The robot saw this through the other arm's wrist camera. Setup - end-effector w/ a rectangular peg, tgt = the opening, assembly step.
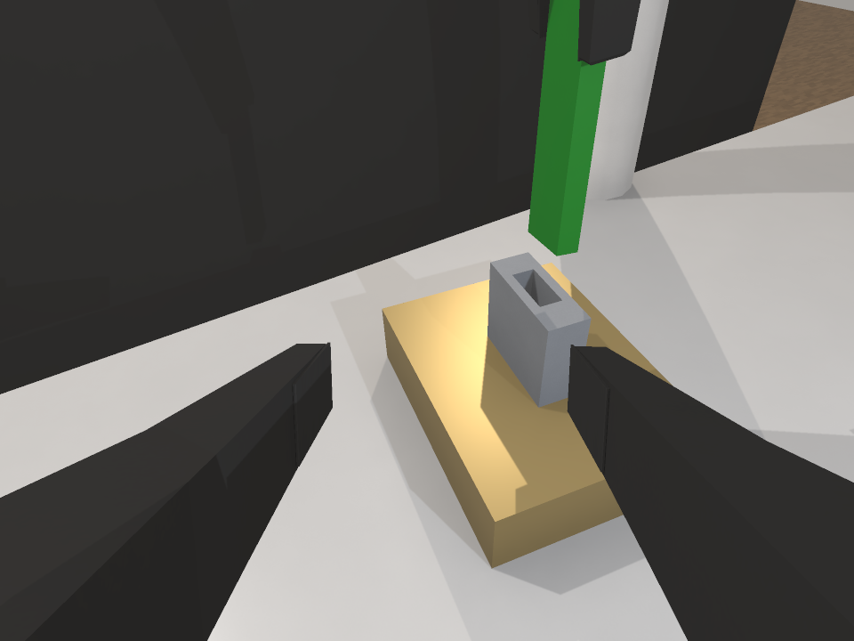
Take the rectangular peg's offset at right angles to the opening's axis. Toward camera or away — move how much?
2.5 mm away from the camera.
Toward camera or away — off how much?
2.5 mm toward the camera.
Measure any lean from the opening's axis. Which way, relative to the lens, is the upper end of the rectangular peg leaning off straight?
Away from the lens
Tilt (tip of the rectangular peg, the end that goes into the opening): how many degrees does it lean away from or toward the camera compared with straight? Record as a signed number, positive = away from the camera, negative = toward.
-6.7°
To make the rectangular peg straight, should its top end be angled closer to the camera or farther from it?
It should be angled closer to the camera.
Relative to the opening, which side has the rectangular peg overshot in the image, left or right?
Right
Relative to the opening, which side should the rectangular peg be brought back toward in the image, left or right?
Left
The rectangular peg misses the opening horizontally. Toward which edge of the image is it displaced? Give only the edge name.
right
